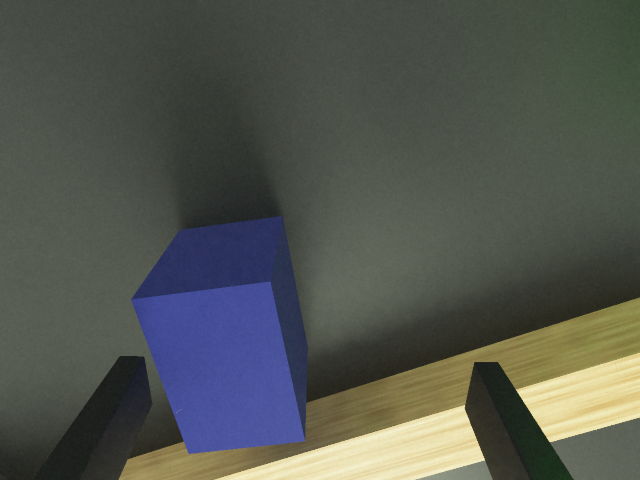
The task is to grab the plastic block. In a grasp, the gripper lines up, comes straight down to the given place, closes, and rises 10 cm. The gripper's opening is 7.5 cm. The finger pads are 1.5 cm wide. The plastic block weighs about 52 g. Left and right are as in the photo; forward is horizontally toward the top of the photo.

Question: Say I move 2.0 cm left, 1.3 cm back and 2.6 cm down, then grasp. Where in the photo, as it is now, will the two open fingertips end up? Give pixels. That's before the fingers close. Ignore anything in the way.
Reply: (119, 353) and (370, 357)

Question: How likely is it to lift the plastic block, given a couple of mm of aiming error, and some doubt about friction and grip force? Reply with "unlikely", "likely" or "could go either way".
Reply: likely

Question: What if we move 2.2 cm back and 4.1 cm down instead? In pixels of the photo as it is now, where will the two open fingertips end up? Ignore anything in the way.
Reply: (200, 346) and (422, 350)

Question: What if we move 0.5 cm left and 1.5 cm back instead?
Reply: (136, 427) and (440, 431)

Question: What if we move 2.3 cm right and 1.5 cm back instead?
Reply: (252, 428) and (554, 432)

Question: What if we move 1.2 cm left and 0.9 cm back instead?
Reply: (105, 409) and (416, 414)

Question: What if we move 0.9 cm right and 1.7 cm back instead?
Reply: (197, 434) and (497, 438)
